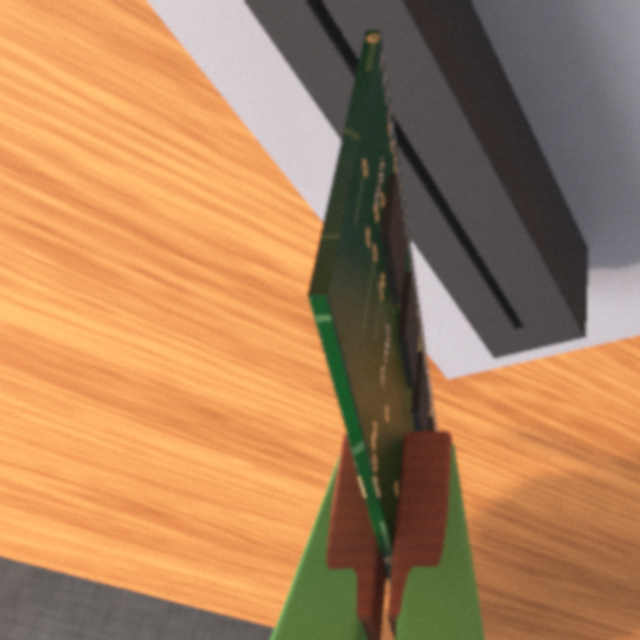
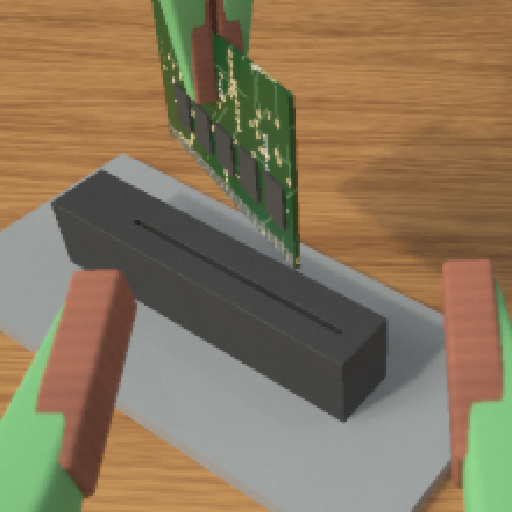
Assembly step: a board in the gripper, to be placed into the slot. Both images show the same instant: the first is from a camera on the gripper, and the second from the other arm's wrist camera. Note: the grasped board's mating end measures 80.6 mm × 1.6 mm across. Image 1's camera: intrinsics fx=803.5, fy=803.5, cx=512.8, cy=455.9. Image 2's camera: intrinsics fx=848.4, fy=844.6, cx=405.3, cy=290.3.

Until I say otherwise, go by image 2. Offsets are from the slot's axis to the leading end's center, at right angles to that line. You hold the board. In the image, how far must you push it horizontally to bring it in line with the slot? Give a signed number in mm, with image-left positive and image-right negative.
+2 mm
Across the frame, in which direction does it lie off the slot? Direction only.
right
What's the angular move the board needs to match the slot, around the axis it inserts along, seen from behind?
22.6 degrees counterclockwise
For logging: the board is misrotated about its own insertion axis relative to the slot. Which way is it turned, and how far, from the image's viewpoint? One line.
clockwise 22.6 degrees
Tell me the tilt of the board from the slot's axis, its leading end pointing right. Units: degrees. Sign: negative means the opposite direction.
-2.8
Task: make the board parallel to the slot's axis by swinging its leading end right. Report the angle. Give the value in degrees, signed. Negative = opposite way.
2.8
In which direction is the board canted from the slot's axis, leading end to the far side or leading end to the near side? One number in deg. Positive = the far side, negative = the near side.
-7.5
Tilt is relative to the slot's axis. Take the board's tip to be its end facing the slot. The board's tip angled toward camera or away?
toward
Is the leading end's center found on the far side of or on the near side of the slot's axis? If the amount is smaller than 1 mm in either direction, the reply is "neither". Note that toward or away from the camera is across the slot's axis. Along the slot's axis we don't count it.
neither
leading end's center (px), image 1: [415, 307]
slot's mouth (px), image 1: [425, 177]
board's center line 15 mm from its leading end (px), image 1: [408, 379]
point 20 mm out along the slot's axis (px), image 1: [409, 261]
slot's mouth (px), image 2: [232, 273]
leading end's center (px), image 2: [228, 193]
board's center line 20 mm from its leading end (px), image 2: [221, 127]
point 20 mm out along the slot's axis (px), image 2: [224, 222]
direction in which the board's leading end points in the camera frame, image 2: [-0.05, 0.79, 0.61]
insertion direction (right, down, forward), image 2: [-0.03, 0.70, 0.72]
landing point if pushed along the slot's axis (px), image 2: [240, 270]
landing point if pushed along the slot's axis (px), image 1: [438, 179]
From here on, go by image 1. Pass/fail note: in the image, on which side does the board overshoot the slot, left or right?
Right
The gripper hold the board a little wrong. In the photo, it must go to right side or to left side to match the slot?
Left side
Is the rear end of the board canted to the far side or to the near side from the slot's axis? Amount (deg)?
near side, 7.2°
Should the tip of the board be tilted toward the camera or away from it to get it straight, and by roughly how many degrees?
Toward the camera, 7.2°
